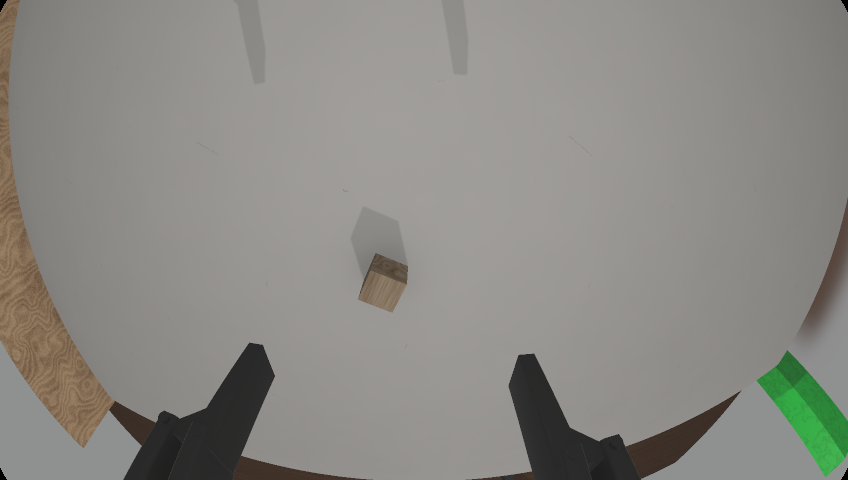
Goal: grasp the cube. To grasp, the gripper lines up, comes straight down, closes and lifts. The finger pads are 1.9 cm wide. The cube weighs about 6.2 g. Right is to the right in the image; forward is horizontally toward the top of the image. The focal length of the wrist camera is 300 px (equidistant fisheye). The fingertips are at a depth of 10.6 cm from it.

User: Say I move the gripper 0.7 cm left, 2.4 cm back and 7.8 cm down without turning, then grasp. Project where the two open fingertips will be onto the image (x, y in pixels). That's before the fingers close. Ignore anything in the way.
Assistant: (314, 302) and (465, 307)

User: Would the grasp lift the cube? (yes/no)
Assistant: no
